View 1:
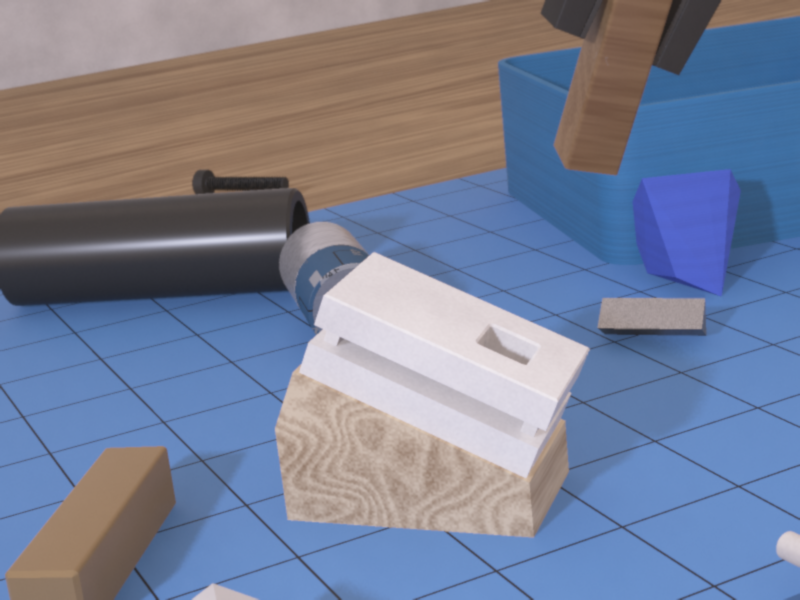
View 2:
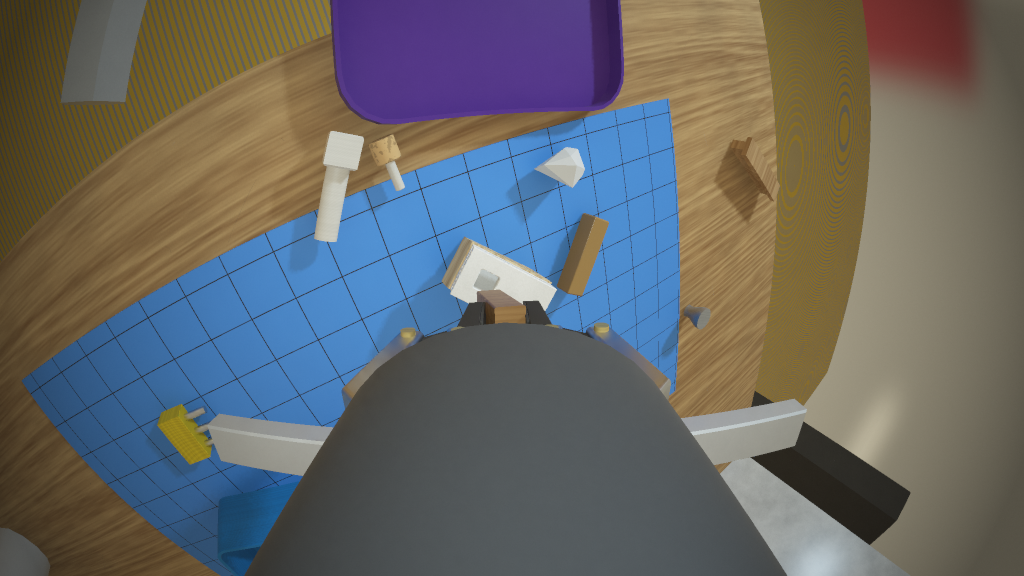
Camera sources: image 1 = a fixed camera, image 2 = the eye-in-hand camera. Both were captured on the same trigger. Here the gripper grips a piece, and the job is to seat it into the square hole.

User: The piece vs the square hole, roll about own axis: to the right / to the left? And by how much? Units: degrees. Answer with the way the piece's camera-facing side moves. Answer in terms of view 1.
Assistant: 29 degrees right

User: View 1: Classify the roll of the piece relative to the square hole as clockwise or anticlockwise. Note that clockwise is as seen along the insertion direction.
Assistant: anticlockwise

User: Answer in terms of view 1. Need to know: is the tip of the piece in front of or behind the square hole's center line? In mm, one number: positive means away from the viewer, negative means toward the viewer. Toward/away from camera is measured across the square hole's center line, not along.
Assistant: 2

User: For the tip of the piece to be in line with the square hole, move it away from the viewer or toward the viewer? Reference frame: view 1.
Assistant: toward

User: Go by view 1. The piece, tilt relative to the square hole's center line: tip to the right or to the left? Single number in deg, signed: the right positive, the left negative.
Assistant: 4

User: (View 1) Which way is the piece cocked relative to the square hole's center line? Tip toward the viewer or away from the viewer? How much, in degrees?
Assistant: 6 degrees away
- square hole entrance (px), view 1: [508, 343]
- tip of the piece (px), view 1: [585, 159]
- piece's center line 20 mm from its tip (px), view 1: [613, 65]
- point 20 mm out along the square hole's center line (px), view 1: [541, 260]
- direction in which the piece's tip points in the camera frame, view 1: [-0.20, 0.84, 0.51]
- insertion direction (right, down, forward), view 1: [-0.30, 0.85, 0.43]
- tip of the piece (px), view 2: [489, 302]
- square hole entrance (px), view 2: [486, 282]
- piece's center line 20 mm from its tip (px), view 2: [498, 310]
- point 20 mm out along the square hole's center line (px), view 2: [489, 289]
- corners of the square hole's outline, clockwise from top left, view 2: [482, 268], [500, 278], [490, 296], [472, 287]
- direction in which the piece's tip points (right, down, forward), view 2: [-0.21, -0.11, 0.97]
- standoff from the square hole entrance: 43 mm
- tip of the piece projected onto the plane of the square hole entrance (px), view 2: [483, 284]
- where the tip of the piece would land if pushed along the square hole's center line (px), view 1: [513, 342]

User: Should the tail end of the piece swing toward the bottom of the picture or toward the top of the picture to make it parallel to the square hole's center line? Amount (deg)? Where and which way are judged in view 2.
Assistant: 4 degrees down
